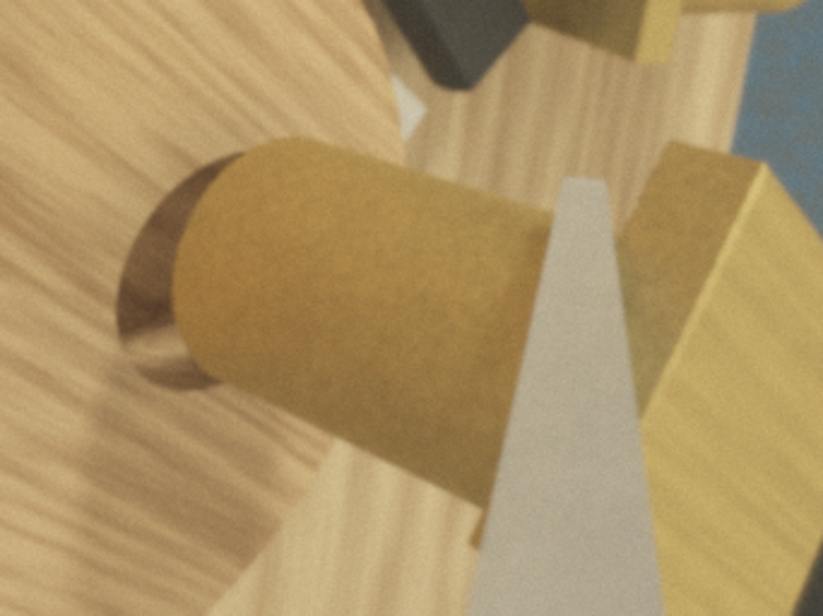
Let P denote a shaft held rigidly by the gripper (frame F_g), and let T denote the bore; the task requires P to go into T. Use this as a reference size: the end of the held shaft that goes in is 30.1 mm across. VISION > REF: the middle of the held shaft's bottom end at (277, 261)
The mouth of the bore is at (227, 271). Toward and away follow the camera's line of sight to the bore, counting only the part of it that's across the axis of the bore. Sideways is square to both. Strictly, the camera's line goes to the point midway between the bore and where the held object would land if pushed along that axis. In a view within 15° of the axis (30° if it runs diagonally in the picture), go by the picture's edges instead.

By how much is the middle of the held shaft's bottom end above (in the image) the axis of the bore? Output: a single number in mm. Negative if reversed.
4.2
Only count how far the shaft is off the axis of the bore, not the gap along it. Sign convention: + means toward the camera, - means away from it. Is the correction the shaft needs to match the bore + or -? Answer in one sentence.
The correction is -.
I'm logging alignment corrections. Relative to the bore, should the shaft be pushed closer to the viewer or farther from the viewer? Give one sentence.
It should be pushed farther from the viewer.
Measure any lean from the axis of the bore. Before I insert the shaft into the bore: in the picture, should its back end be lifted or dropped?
Dropped
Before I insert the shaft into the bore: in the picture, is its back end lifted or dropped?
Lifted
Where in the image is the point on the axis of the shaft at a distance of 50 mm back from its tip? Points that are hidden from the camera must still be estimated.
(611, 393)
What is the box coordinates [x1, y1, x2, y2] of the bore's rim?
[116, 151, 326, 391]
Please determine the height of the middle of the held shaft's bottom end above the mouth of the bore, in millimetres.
10.7 mm
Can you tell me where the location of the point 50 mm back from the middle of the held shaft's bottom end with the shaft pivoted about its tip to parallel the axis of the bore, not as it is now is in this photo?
(598, 454)
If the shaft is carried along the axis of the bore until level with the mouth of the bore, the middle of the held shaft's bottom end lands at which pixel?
(223, 228)
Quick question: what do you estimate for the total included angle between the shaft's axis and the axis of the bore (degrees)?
7.1°
